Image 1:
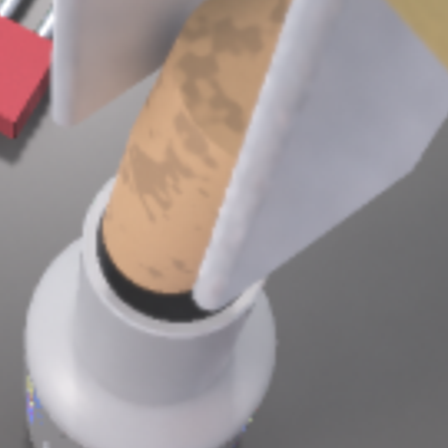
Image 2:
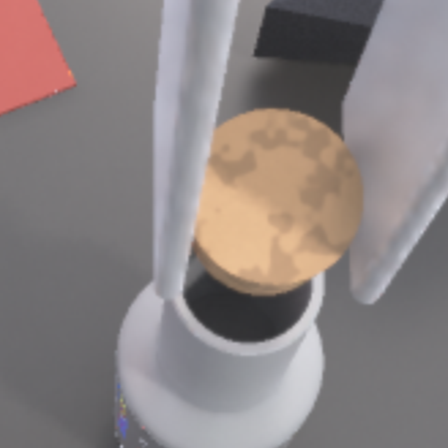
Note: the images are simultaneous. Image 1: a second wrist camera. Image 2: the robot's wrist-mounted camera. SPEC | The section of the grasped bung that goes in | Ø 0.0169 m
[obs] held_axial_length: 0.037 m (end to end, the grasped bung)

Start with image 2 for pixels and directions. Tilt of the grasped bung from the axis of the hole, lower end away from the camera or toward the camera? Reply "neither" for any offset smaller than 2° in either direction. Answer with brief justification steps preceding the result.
Lower end at (252, 240)
30 mm back along its center line: (268, 206)
If it were straight, that would be at (281, 153)
The difference has a component of 52.0 px toward the camera
At about 8.7 px/mm, that's 52.0 / 8.7 = 6.0 mm
Its tail end leans asin(6.0 / 30) = 12° that way, so its lower end points away from the camera
Final answer: Away
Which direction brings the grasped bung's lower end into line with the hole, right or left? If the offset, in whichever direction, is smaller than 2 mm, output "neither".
neither
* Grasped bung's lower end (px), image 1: (165, 232)
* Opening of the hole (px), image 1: (176, 243)
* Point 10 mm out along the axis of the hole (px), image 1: (184, 216)
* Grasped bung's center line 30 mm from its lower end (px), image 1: (251, 112)
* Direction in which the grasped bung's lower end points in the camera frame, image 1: [-0.18, 0.44, 0.88]
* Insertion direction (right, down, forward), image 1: [0.00, 0.37, 0.93]
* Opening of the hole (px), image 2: (246, 278)
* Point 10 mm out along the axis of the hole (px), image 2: (254, 255)
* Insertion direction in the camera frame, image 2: [0.00, 0.37, 0.93]
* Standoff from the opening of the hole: 8.9 mm
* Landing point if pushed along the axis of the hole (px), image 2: (246, 261)
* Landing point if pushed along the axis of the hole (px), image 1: (159, 256)
